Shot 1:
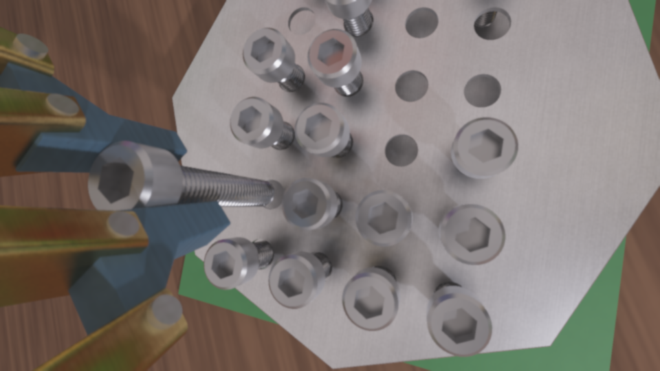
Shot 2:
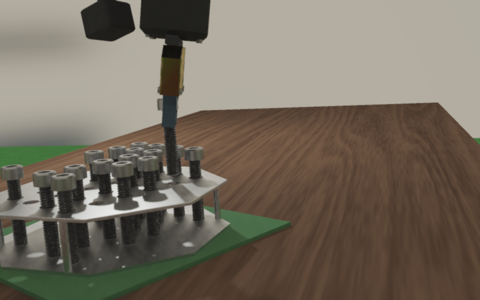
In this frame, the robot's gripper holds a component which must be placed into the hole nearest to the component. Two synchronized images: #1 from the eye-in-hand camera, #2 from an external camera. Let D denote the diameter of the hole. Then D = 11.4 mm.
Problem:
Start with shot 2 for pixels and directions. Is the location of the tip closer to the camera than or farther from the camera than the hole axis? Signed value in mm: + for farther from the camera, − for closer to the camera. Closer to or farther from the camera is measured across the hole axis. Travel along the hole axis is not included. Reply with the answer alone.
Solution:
0.0
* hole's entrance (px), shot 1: (270, 194)
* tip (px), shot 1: (262, 193)
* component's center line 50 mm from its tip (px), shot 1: (151, 183)
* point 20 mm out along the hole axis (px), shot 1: (242, 191)
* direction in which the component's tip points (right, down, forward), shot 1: [0.26, 0.09, 0.96]
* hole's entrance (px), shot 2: (173, 183)
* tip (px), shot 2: (173, 174)
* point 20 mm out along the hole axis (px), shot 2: (171, 157)
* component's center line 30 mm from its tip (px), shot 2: (170, 135)
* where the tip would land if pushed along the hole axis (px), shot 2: (173, 183)
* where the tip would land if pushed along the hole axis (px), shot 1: (270, 194)
